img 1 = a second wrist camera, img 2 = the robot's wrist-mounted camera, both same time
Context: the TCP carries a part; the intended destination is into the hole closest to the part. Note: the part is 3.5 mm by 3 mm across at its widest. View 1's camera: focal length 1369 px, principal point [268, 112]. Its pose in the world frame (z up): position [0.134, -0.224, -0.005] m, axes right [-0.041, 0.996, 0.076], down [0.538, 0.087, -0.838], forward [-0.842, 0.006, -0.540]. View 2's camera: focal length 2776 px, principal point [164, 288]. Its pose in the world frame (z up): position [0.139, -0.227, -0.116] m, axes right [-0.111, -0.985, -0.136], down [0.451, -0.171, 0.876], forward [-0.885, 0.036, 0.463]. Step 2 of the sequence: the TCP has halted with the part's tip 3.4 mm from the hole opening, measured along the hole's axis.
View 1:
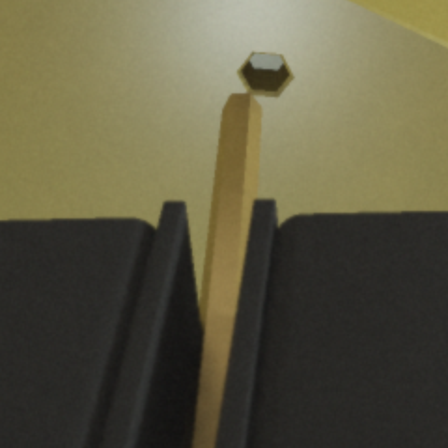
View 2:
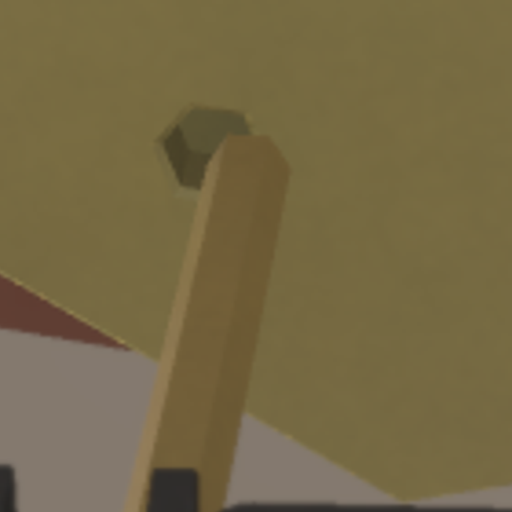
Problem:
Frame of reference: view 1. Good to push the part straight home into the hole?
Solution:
No. Swing the part's back end 8° further from the camera, pivoting on its tip. Turn it 9° clockwise, as seen from its back end. Move the part 1.7 mm to the right and 1.5 mm nearer to the camera. Then guide it straight in.
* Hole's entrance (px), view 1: [265, 74]
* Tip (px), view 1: [242, 108]
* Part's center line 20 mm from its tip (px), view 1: [232, 222]
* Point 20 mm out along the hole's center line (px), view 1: [253, 211]
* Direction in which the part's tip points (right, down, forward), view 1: [0.02, -0.42, 0.91]
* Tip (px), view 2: [249, 163]
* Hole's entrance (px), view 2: [211, 155]
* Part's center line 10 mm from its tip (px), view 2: [219, 301]
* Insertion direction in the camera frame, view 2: [0.11, -0.45, 0.89]
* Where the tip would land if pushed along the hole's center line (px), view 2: [256, 130]
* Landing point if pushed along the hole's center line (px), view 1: [244, 87]
